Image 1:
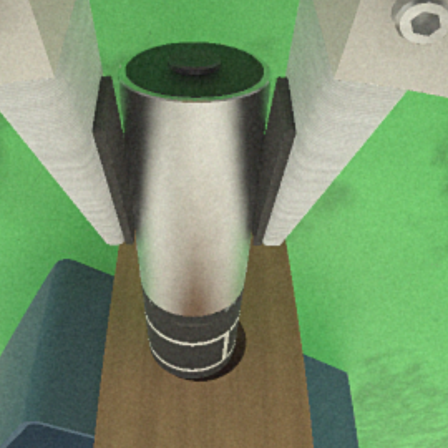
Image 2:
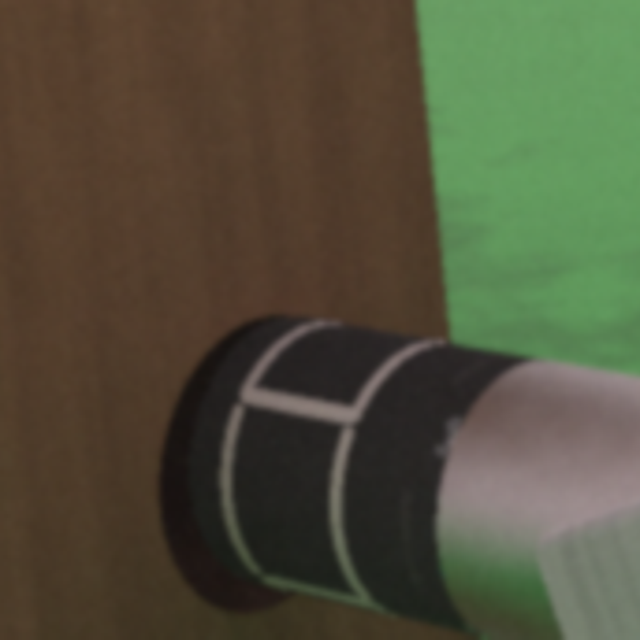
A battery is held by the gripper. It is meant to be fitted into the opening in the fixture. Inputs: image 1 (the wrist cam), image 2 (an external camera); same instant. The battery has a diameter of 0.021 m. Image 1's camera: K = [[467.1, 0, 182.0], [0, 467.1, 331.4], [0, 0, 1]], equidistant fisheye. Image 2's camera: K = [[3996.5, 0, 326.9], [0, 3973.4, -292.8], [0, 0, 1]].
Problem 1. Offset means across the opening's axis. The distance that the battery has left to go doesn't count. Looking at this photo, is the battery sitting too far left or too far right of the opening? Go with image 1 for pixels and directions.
It's sitting too far left.
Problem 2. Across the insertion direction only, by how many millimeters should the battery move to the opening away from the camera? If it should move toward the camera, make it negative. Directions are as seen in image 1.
+1 mm
